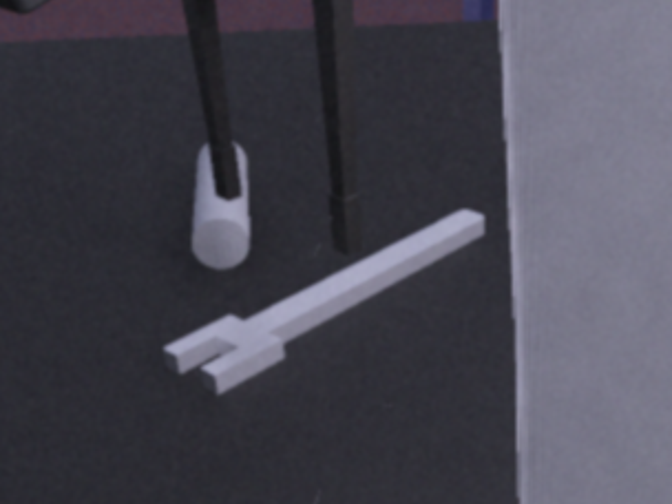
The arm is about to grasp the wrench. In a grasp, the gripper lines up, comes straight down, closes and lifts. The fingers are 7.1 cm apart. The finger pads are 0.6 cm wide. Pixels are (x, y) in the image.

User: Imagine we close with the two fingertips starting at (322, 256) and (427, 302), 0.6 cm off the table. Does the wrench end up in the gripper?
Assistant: Yes
